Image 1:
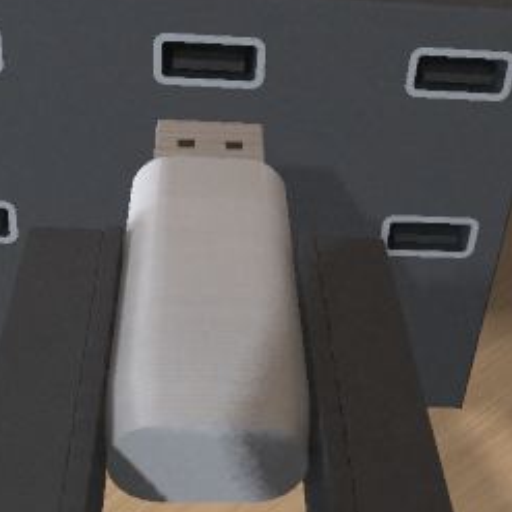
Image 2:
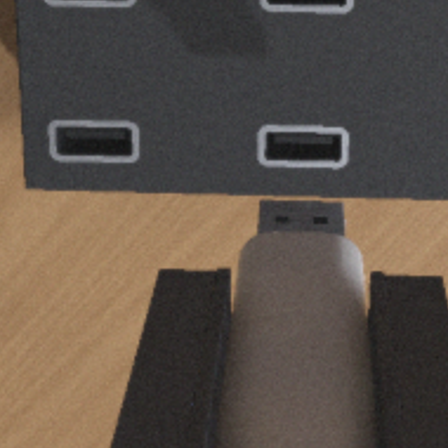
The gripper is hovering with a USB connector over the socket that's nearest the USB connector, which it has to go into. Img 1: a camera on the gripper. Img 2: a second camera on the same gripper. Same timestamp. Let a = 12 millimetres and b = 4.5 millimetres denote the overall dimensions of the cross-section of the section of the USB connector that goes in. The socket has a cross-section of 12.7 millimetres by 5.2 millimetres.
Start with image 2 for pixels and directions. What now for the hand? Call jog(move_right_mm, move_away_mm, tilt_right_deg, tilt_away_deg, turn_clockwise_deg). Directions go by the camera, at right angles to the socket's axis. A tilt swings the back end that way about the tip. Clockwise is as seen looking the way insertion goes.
jog(0.0, 0.0, 0, 0, 0)
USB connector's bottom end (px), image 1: [209, 138]
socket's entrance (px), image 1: [209, 61]
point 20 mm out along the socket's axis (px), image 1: [209, 131]
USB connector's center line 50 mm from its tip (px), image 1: [208, 450]
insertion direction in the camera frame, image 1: [-0.07, -0.58, 0.81]
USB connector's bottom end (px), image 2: [301, 213]
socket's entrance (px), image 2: [303, 146]
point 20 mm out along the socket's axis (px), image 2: [301, 207]
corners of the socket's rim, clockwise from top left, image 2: [264, 131], [342, 133], [341, 162], [264, 160]
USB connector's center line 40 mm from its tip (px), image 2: [297, 411]
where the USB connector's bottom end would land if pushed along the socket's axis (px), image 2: [303, 146]
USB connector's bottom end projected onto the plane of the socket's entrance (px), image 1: [209, 61]
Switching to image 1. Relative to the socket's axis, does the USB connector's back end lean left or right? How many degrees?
0°
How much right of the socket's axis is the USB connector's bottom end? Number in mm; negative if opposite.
0.0
